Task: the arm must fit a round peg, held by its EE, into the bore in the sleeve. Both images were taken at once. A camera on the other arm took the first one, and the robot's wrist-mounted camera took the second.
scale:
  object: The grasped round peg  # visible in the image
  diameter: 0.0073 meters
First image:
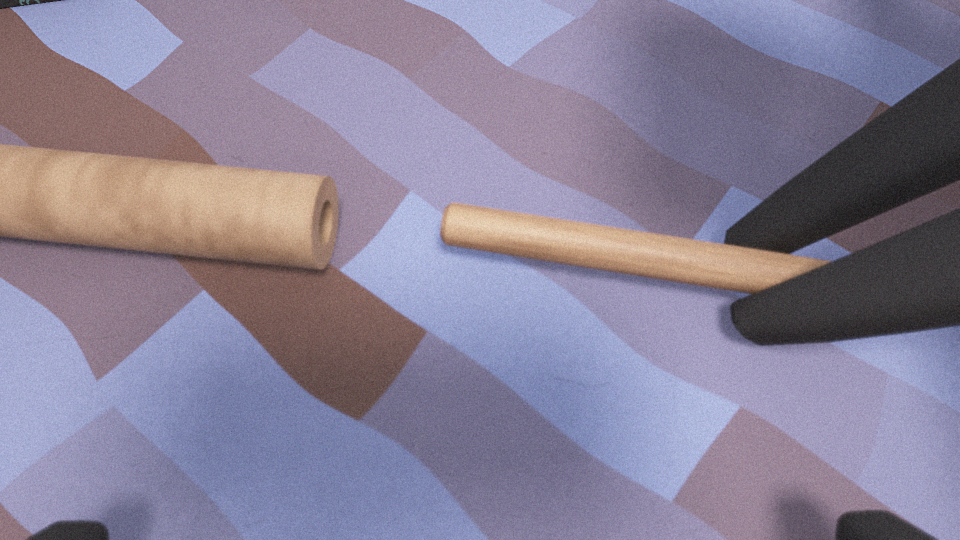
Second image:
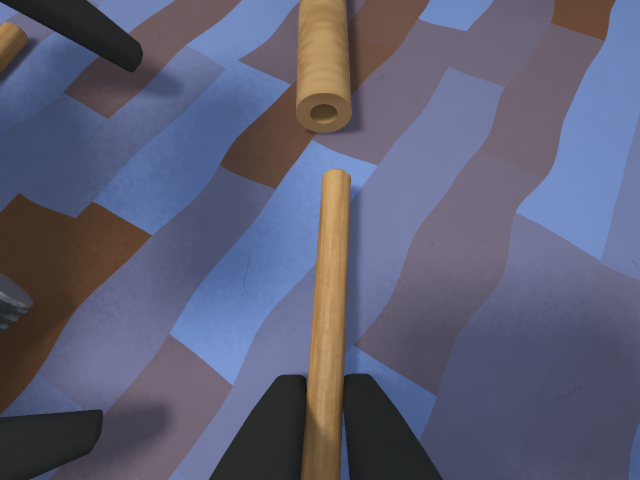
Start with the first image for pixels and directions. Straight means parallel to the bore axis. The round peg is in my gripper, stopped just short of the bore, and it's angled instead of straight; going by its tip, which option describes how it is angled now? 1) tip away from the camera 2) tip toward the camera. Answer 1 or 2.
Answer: 1
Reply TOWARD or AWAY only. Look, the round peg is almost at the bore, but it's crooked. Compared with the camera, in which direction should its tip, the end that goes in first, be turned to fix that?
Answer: TOWARD
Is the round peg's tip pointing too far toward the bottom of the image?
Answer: No
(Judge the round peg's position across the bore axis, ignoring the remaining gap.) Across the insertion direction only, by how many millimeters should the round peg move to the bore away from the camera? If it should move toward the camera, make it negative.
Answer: -2.7 mm
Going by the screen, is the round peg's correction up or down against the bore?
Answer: The correction is down on the screen.
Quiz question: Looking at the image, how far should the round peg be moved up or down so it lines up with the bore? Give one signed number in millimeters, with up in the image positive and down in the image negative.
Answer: -2.0 mm
